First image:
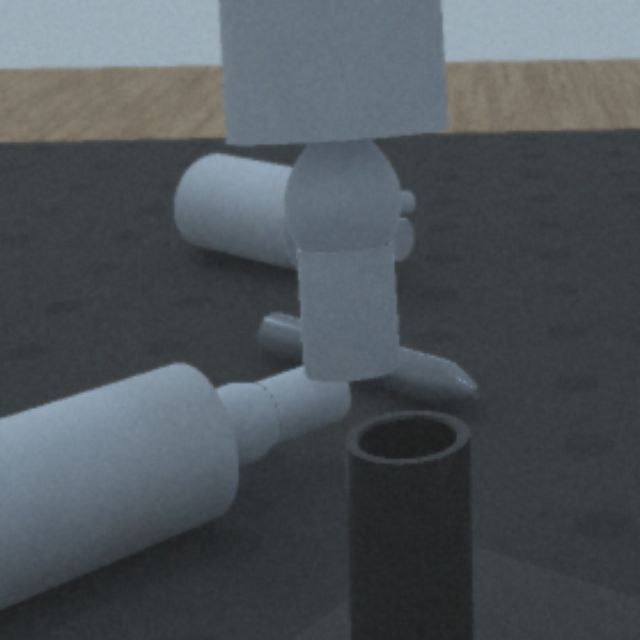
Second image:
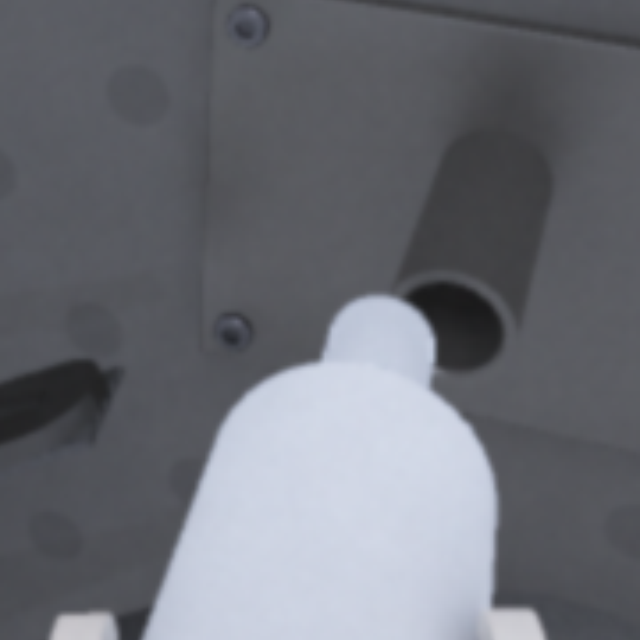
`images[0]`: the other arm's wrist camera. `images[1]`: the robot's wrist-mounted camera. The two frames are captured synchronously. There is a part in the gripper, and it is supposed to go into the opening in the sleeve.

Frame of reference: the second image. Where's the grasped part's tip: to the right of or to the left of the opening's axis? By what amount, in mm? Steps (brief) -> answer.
Tip at [382, 342], opening at [449, 329]
Gap along the axis ≈ 9.8 mm
Pushed straight in, it lands at [400, 292]
Its miss has a component of 58.2 px left
Scale that way ≈ 9.01 px/mm
Offset = 58.2 / 9.01 = 6.5 mm
So: 6.5 mm left

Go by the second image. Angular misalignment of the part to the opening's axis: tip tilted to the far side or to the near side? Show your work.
Tip at [382, 342]
30 mm back along its center line: [348, 504]
If it were straight, that would be at [311, 533]
The difference has a component of 37.3 px to the near side
At about 8.57 px/mm, that's 37.3 / 8.57 = 4.4 mm
Its tail end leans asin(4.4 / 30) = 8° that way, so its tip points to the far side
So: Far side

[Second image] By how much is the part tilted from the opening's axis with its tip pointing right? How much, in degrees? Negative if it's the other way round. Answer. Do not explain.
-4

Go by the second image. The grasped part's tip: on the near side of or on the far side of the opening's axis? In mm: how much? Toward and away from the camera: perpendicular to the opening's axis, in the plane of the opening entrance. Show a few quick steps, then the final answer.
The second image: tip at [382, 342], opening at [449, 329]
The first image: tip at [352, 371], opening at [408, 436]
Let g be the gap along the axis, d the offset away from the second image's camera, and s the offset to the right in the second image
s ≈ -6.5 mm
In the second image it looks 3.7 mm out along the axis: 0.58 g + 0.81 d + 0.02 s = 3.7
In the first image it looks 7.9 mm out along the axis: 0.91 g - 0.32 d + 0.26 s = 7.9
Solving: g = 9.7 mm, d = -2.3 mm
So: 2.3 mm to the near side

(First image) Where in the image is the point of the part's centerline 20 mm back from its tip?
[343, 204]

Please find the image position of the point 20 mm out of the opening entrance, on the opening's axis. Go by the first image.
[404, 279]

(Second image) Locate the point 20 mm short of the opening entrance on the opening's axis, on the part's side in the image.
[415, 441]

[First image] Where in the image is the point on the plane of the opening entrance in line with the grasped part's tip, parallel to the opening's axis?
[354, 448]
